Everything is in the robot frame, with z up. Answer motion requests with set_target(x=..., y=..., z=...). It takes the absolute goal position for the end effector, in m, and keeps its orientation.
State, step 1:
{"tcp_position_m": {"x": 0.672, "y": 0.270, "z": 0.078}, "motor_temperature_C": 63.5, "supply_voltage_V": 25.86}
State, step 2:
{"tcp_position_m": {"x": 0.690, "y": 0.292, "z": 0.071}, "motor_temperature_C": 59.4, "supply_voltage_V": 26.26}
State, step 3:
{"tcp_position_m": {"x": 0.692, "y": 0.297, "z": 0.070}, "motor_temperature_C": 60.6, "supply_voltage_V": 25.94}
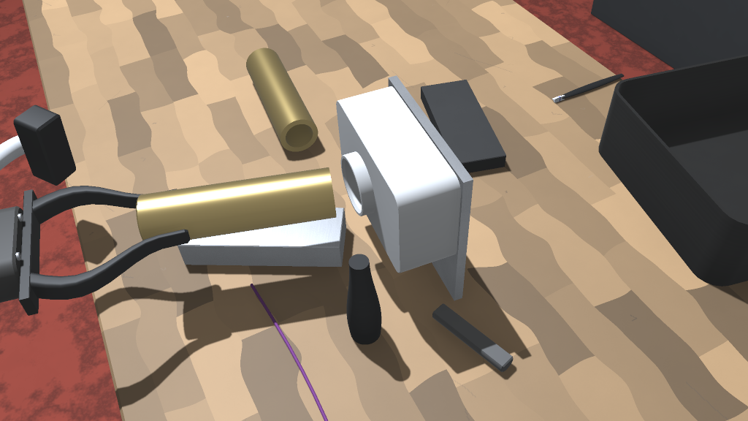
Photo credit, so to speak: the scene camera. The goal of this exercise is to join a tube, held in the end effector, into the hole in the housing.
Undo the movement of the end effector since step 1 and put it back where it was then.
set_target(x=0.672, y=0.270, z=0.078)
